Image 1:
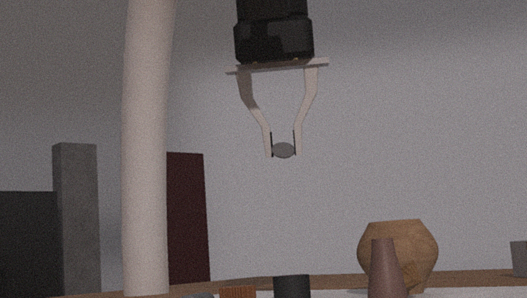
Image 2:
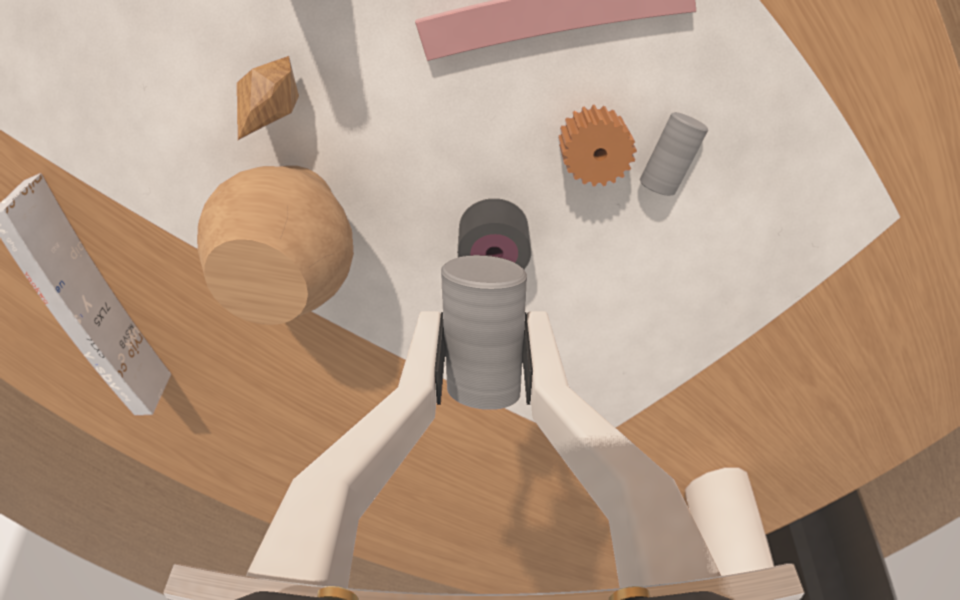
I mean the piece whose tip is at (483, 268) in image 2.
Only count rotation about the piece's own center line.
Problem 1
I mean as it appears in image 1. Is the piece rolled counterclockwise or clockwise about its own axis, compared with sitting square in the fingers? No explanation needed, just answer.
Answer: clockwise
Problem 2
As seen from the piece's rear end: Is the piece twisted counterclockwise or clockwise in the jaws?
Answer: counterclockwise
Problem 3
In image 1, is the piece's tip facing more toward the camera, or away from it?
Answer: toward
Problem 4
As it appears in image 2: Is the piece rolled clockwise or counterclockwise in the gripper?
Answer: clockwise
